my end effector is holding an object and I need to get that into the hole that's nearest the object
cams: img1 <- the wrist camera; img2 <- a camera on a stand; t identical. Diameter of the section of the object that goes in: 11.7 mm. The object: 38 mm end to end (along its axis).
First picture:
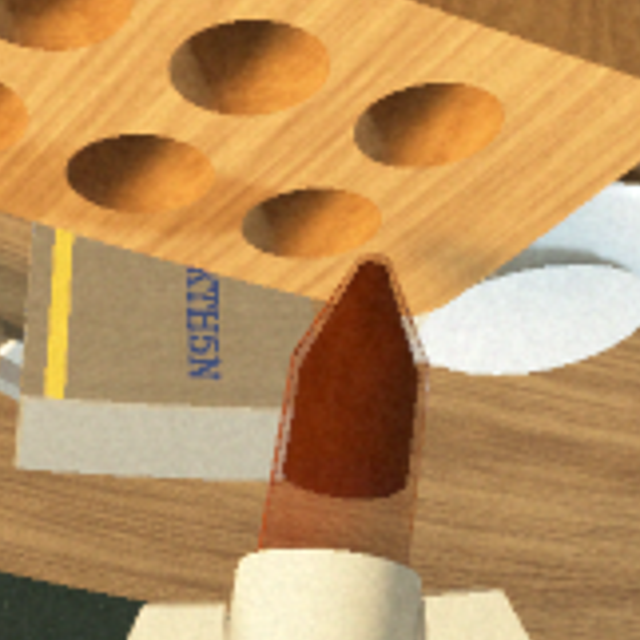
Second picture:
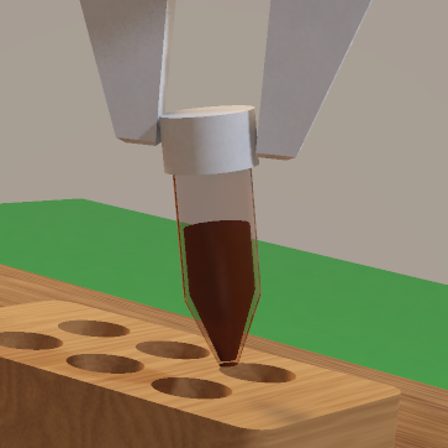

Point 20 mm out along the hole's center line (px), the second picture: (204, 258)
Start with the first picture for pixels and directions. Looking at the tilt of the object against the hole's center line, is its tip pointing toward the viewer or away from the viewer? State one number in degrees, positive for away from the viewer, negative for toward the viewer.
0
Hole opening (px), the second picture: (191, 387)
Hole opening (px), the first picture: (311, 224)
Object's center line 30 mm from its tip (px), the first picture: (329, 578)
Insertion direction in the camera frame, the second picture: [-0.09, 0.96, 0.25]
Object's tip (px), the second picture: (228, 364)
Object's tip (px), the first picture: (373, 260)
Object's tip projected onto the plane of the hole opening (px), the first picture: (370, 220)
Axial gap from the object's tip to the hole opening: 4.2 mm
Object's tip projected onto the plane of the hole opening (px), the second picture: (225, 391)
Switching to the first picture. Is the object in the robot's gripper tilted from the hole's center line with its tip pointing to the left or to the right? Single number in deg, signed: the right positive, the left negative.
10
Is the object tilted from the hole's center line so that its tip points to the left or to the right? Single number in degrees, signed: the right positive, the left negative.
10
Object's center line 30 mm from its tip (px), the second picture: (211, 166)
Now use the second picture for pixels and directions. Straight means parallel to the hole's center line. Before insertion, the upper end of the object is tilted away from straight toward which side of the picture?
Left
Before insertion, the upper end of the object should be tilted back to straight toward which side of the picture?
Right
